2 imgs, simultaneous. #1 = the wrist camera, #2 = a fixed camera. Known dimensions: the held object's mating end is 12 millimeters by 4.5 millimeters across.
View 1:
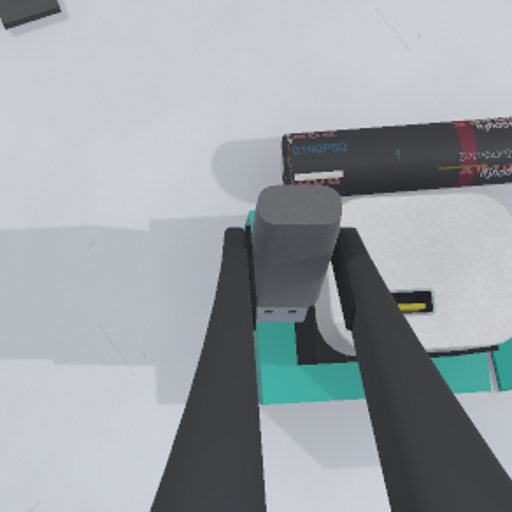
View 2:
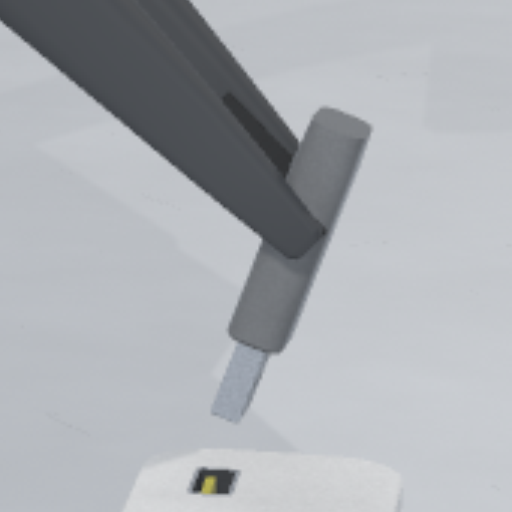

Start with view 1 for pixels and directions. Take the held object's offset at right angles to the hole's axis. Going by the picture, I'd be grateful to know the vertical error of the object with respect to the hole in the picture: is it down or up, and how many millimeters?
Down, 2.7 mm
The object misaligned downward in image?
Yes
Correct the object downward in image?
No
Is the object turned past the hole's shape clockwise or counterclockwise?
clockwise
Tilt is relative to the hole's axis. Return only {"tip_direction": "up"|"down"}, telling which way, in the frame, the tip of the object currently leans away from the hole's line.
{"tip_direction": "down"}
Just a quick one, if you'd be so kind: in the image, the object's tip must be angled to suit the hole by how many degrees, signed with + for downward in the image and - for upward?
-18°
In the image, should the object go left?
No
